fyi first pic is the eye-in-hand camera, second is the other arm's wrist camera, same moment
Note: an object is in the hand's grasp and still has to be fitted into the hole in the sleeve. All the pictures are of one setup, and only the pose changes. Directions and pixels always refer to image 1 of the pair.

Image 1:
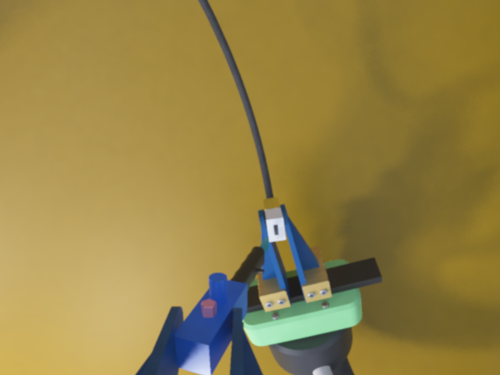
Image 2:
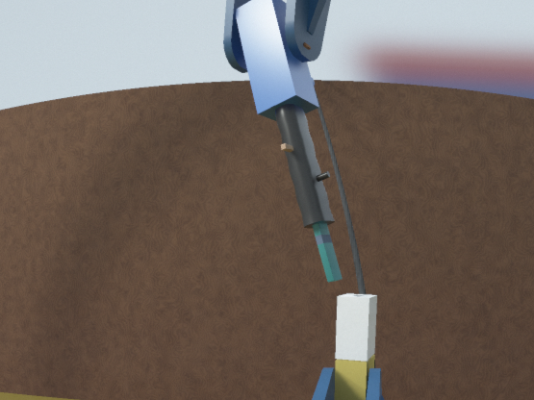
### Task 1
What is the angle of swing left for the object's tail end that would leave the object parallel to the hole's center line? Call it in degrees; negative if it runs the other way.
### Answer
-19

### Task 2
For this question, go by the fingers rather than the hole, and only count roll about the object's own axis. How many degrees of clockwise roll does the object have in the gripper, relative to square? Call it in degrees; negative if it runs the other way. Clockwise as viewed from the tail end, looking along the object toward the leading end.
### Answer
0

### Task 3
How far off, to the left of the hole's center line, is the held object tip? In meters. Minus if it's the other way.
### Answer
0.0054

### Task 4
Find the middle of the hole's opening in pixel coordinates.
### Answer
[276, 230]

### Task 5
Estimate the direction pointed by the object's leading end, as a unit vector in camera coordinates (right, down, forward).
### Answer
[0.32, -0.48, 0.82]

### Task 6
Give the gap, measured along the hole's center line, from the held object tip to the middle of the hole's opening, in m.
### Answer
0.0039 m

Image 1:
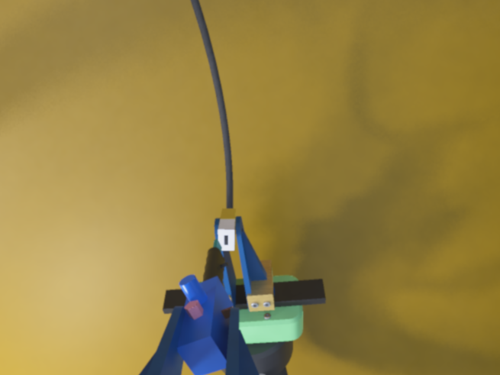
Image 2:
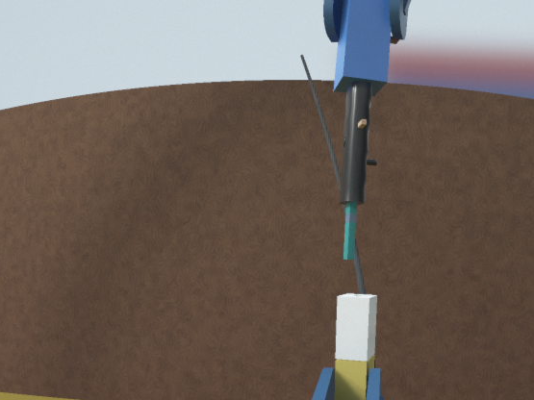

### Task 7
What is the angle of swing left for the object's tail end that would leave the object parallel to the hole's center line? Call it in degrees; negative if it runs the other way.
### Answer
1

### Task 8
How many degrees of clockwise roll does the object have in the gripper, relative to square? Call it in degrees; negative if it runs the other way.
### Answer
-25

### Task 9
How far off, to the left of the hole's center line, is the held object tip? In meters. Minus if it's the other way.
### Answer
0.0038

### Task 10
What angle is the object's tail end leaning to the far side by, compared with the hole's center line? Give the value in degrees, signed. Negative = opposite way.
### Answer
1

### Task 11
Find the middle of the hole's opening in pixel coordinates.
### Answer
[226, 240]

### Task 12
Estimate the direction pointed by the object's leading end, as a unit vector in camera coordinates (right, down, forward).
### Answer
[-0.01, -0.48, 0.88]

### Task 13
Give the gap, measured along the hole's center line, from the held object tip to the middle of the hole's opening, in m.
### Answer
0.0096 m

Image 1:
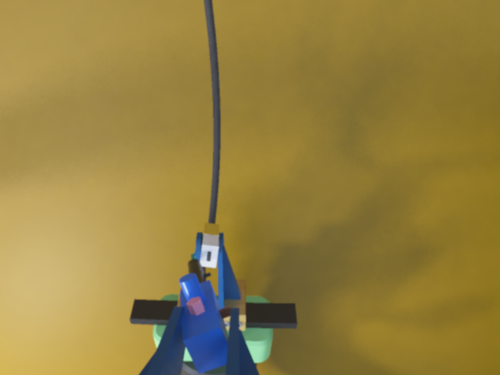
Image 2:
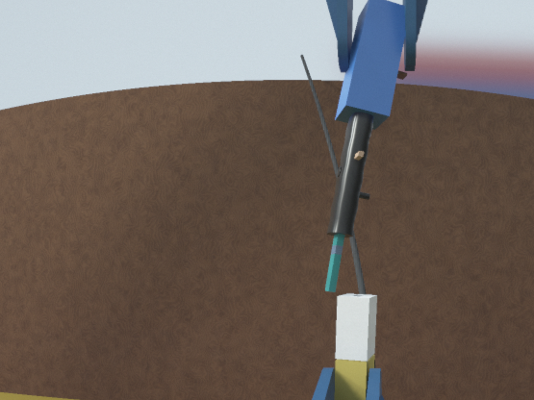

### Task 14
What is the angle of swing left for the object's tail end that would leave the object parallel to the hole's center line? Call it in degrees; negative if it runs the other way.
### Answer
6

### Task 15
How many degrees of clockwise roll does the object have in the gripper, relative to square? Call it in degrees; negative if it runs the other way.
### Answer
-19

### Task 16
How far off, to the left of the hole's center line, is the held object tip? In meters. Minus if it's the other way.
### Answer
0.0074

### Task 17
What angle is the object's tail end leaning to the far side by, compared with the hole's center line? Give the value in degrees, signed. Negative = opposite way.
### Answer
-5

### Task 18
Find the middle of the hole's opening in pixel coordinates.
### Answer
[209, 256]

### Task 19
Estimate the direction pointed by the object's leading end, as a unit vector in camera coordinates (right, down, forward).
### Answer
[-0.17, -0.36, 0.92]

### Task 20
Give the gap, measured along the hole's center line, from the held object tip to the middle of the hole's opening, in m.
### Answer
0.0008 m

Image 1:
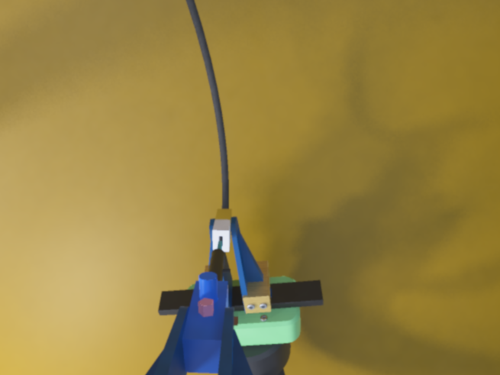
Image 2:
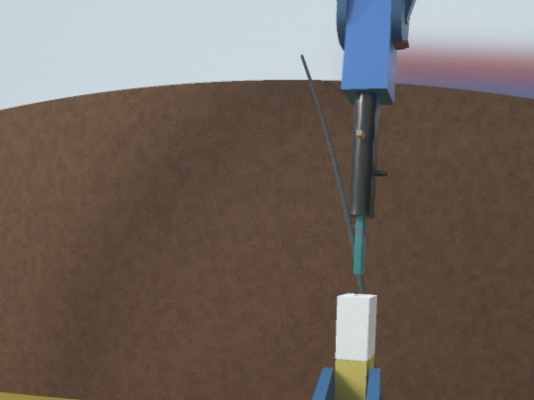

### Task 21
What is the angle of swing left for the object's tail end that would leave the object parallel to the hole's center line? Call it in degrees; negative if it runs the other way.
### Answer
0

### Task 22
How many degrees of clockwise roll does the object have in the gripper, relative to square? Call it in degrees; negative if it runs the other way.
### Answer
0

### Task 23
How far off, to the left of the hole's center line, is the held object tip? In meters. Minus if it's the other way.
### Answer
0.0000

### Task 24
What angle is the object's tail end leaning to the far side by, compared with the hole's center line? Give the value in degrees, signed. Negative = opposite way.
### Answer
0

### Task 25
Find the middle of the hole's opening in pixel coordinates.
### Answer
[220, 241]

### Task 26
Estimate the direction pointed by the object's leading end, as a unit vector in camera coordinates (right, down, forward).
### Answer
[0.00, -0.46, 0.89]

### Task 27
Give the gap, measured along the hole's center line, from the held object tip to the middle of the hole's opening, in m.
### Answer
0.0058 m
